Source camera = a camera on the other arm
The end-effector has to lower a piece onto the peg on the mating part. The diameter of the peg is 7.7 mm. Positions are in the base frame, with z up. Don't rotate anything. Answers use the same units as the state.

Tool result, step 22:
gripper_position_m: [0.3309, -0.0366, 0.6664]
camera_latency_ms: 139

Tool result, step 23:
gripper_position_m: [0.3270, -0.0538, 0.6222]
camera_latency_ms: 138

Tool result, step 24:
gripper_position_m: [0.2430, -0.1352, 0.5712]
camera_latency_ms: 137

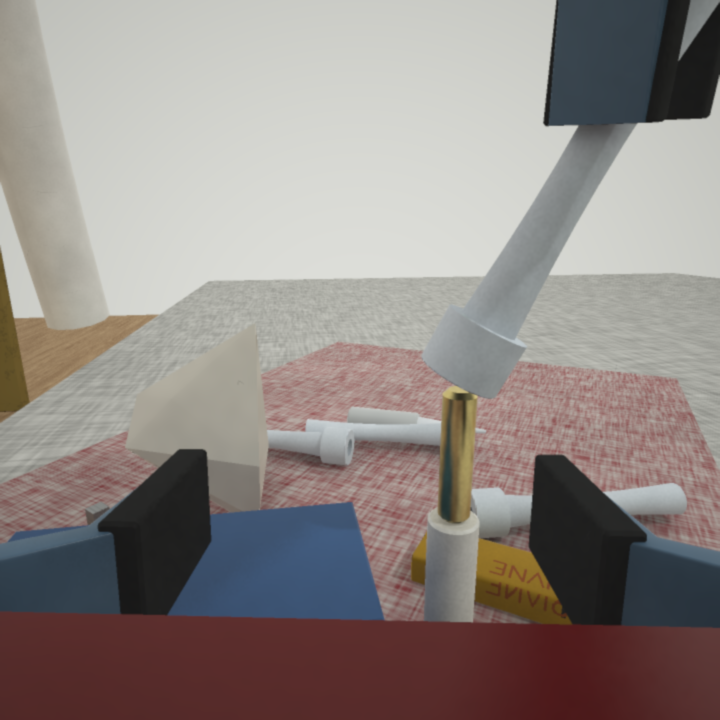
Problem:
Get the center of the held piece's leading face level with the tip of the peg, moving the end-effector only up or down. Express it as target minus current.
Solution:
[0.0000, 0.0000, -0.0044]
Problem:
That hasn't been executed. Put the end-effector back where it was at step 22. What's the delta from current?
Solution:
[0.0879, 0.0986, 0.0952]
